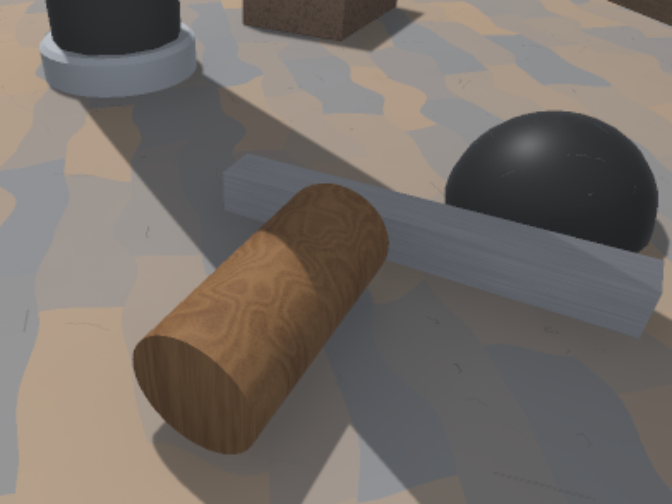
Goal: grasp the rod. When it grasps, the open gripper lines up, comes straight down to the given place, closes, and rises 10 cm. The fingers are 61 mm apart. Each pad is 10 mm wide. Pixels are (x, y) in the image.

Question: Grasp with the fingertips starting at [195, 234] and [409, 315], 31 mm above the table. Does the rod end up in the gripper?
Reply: No.
